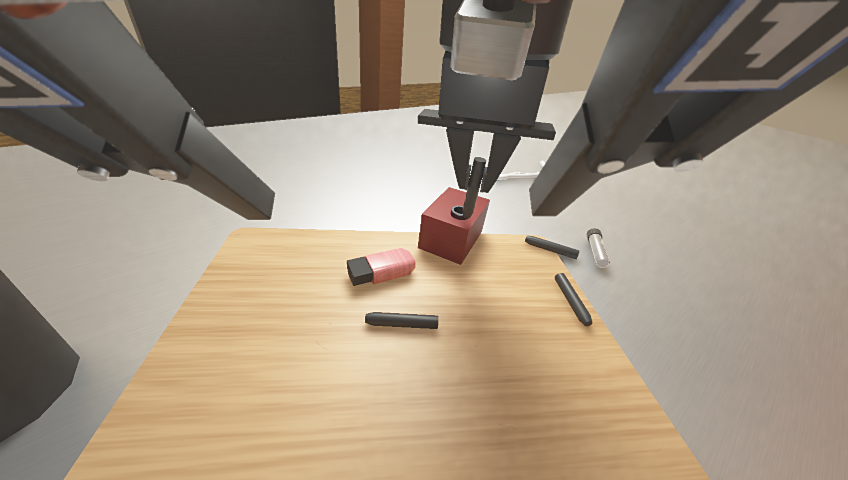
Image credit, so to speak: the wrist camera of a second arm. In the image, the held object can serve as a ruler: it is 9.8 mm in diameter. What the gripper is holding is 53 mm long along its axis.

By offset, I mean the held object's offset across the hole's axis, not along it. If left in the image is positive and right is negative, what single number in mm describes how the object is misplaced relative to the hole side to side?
-6.3 mm
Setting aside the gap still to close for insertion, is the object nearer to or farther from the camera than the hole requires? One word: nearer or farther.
nearer
